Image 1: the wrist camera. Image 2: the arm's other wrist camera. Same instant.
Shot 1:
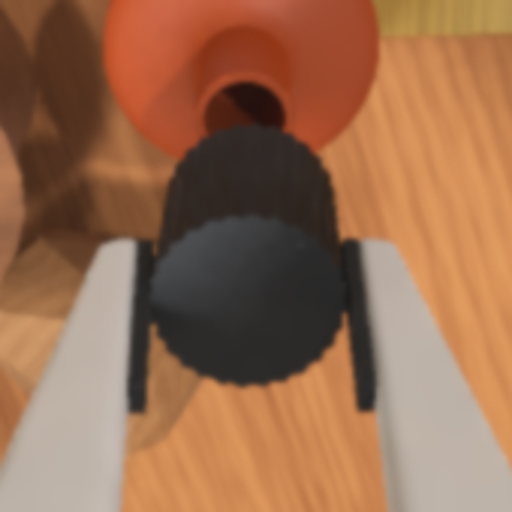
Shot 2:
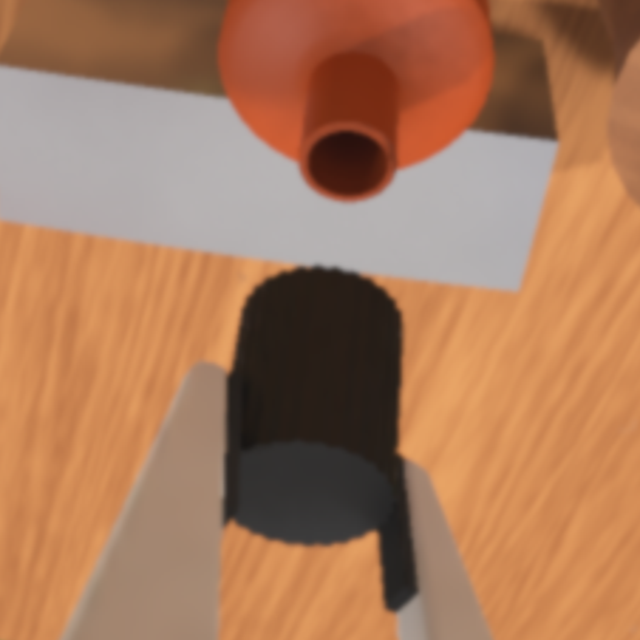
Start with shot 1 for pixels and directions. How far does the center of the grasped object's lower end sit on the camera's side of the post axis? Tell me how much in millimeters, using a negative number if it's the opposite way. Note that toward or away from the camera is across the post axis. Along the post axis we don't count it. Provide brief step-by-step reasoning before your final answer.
Shot 1: leading end at (250,202), post at (244,119)
Shot 2: leading end at (322,323), post at (347,163)
Let g be the gap along the axis, d the offset away from shot 1's camera, and s the offset to the right in shot 1
s ≈ 0.3 mm
In shot 1 it looks 10.3 mm out along the axis: 0.4 g + 0.91 d = 10.3
In shot 2 it looks 20.3 mm out along the axis: 0.59 g - 0.72 d - 0.37 s = 20.3
Solving: g = 31.5 mm, d = -2.5 mm
Answer: 2.5

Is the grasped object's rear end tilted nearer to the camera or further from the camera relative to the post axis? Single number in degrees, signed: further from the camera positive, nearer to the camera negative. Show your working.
If it were straight, the grasped object would be seen about 27° from end-on
It's seen about 23° from end-on
Its rear end leans 27 - 23 = 4° nearer to the camera, so its leading end points further from the camera
Answer: -4
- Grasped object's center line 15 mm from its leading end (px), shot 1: (249,255)
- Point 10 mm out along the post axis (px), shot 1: (246,148)
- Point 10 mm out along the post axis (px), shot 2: (344,206)
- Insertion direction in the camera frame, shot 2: [0.09, -0.46, 0.88]
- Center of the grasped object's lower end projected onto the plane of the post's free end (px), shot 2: (336,175)
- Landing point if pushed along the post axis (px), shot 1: (246,101)

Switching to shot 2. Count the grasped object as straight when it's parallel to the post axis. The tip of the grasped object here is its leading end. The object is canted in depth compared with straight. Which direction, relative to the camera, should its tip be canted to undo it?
Away from the camera
